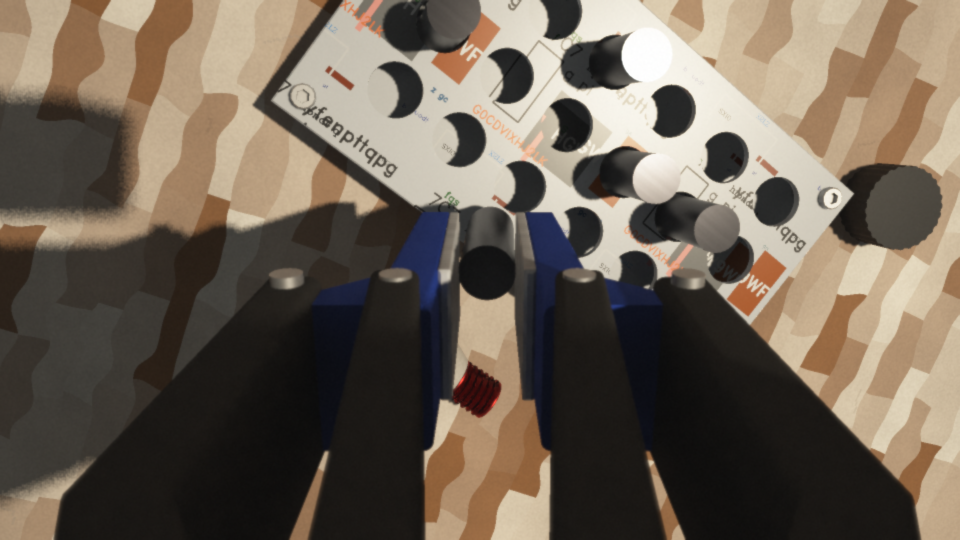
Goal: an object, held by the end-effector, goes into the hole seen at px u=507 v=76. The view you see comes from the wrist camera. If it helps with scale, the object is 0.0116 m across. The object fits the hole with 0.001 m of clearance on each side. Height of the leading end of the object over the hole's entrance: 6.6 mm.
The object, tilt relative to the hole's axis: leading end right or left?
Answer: Right
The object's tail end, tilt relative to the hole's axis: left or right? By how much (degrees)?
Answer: Left, 10°
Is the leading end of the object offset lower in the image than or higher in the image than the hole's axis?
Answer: Lower
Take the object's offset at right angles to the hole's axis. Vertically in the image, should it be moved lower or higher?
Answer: Higher
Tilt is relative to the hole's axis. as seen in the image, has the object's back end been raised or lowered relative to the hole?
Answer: it's been lowered.
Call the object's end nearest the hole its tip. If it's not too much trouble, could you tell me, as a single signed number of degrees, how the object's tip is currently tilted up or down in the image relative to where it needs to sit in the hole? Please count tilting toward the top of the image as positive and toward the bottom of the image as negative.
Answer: +5°
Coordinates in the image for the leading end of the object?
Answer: (490,229)
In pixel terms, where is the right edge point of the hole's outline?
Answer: (534,76)
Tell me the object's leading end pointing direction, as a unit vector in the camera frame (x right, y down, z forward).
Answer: [0.02, -0.28, 0.96]
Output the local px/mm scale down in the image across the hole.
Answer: 4.2
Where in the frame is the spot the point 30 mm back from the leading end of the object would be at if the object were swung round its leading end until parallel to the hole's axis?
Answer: (513,249)
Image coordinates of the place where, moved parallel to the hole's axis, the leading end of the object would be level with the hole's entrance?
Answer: (486,225)
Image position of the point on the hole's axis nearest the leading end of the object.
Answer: (512,74)
